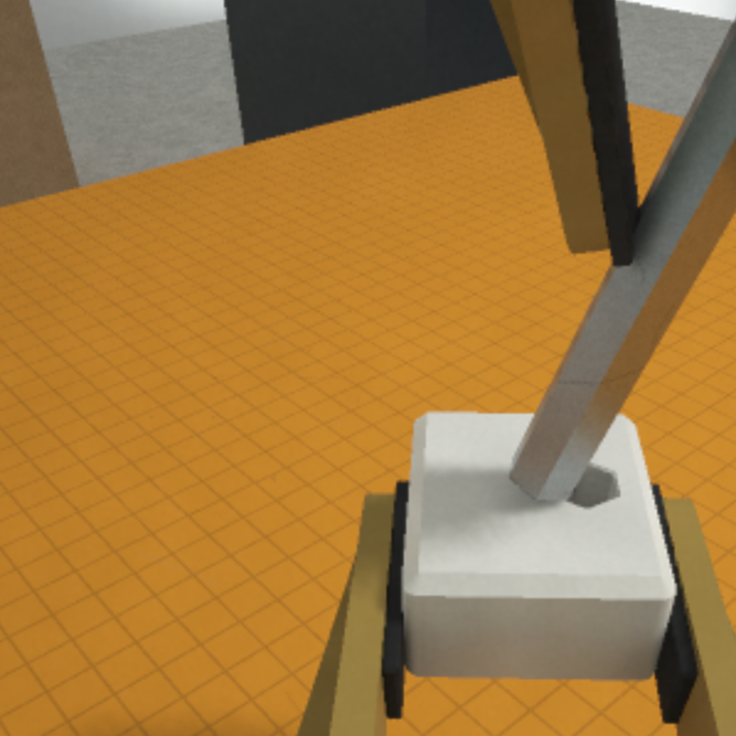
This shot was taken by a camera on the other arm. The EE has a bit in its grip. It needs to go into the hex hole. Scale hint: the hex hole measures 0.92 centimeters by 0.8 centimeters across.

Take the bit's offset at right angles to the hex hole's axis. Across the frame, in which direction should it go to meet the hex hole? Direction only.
right

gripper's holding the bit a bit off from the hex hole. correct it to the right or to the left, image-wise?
to the right

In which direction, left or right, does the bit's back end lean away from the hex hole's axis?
Right

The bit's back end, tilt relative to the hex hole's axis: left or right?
Right

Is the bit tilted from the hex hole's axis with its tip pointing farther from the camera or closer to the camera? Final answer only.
Closer

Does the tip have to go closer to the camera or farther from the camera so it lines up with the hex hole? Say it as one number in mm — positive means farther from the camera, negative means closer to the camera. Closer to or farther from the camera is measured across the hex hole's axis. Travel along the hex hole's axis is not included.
2.6

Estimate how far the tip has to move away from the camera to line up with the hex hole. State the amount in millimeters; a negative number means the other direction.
2.6

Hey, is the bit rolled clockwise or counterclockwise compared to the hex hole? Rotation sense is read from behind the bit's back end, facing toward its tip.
Clockwise
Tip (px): [537, 482]
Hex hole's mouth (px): [583, 482]
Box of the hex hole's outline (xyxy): [549, 461, 617, 505]
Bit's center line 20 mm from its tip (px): [613, 342]
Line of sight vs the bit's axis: 57°
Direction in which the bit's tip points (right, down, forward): [-0.33, 0.71, 0.62]
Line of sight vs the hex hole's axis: 52°
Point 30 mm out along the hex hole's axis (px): [616, 248]
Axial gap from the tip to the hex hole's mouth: 1.4 mm
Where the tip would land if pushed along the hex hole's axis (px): [536, 491]
